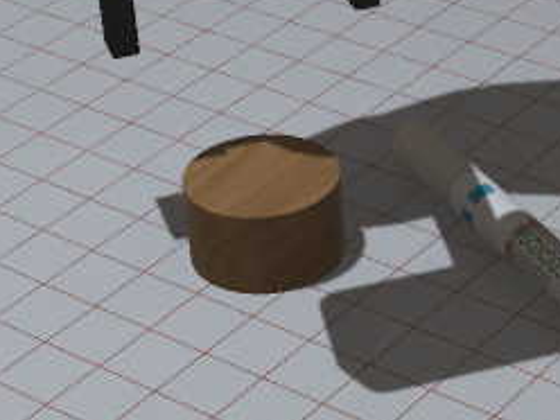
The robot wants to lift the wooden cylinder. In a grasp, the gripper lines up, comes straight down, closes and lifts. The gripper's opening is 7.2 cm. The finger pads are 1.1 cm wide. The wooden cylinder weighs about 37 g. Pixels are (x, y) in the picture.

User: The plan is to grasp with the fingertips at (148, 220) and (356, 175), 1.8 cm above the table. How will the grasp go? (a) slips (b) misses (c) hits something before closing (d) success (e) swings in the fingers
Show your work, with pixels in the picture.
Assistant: Way in: clear.
The fingers overlap it by 1.2 cm from their tips.
Width at the pads: 5.1 cm
Once gripped, the pads press on it head-on.
Weight: about 37 g
Center of mass: (264, 212), 0.6 cm horizontally from the middle of where it's gripped
The pads can hold that.
Answer: d
